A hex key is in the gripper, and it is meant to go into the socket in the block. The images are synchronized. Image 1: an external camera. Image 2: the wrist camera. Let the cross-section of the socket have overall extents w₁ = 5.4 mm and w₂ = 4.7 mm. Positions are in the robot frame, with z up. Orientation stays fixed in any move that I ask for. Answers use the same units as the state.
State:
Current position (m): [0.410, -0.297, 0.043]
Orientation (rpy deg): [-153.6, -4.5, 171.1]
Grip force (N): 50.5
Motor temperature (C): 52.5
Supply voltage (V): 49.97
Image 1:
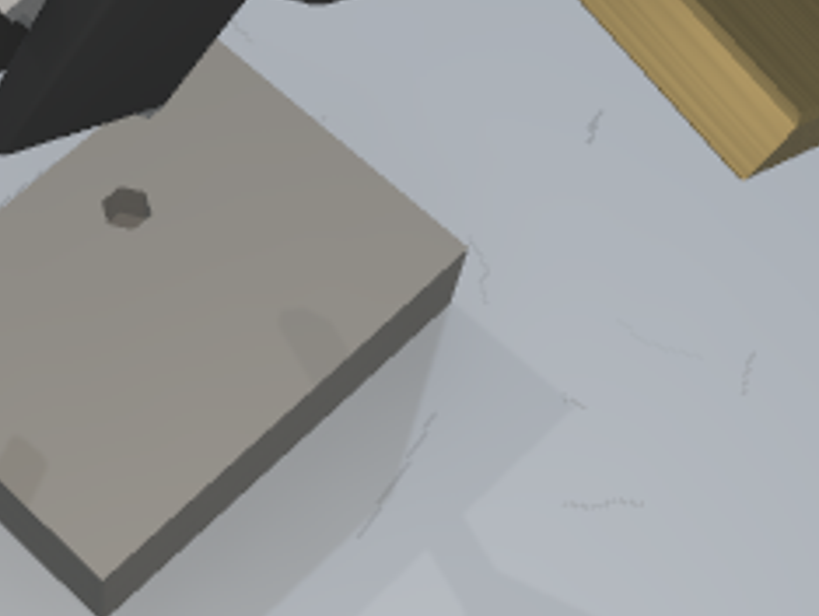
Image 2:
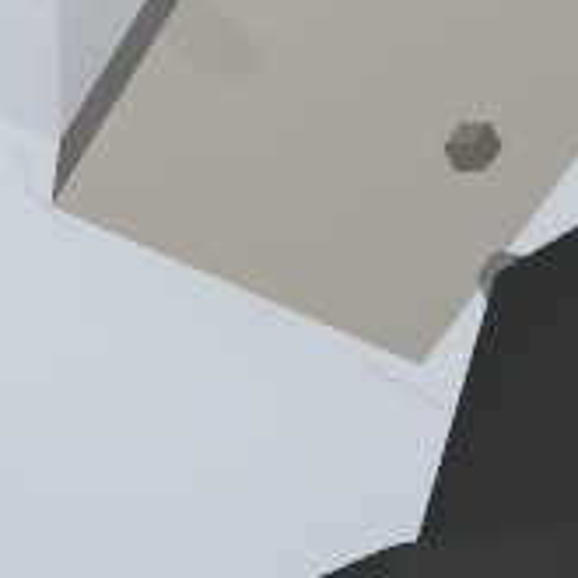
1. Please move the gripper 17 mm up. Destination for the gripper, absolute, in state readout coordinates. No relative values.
[0.410, -0.297, 0.060]
